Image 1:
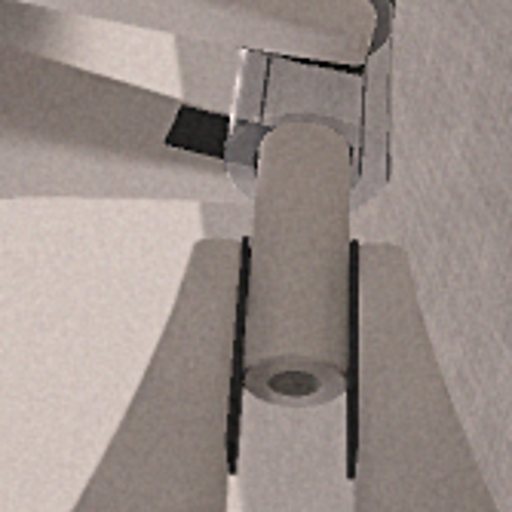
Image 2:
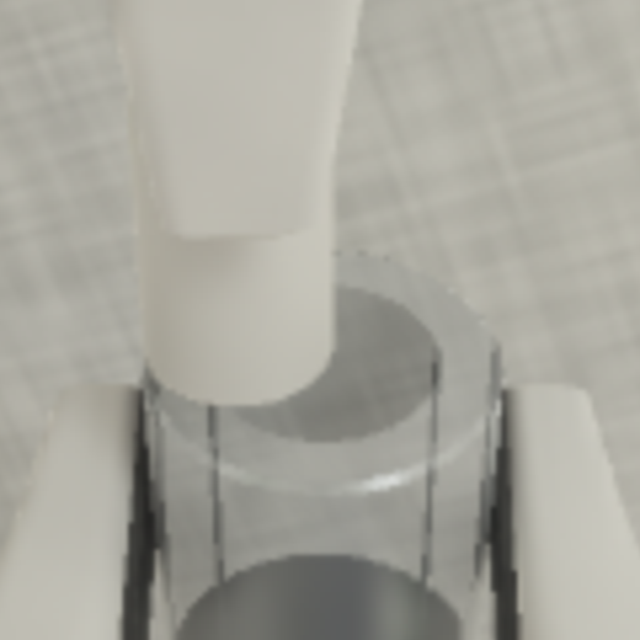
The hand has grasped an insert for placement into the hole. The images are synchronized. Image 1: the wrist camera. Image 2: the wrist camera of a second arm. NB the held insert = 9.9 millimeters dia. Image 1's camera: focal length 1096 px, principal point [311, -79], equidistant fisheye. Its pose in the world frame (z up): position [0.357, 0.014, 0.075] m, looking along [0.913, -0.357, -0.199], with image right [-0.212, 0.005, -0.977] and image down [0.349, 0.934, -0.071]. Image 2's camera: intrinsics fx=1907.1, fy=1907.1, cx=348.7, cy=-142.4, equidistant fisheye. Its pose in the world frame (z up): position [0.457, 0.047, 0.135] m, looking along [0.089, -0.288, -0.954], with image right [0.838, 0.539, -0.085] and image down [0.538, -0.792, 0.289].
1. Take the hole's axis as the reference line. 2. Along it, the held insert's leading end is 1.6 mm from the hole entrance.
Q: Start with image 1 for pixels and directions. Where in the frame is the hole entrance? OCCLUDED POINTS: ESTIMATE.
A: [307, 168]
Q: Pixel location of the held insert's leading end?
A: [304, 152]
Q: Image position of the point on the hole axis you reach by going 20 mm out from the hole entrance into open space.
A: [292, 315]
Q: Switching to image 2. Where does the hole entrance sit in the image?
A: [323, 360]
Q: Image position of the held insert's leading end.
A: [237, 343]
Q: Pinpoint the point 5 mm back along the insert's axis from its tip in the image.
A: [235, 268]
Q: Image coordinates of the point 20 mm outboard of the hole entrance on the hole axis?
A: [325, 45]
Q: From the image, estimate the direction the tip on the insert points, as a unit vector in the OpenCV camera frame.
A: [-0.01, 0.91, 0.42]
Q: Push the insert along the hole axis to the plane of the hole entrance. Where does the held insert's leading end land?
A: [238, 366]
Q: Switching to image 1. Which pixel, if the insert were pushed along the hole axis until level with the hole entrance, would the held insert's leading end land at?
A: [305, 141]
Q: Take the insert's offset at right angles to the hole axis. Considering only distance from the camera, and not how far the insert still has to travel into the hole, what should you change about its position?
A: Move it farther from the camera
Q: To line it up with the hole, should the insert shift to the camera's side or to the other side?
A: the other side
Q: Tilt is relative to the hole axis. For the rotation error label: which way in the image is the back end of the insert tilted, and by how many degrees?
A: Right, 2°
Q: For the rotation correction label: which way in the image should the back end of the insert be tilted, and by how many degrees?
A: Left, 2°
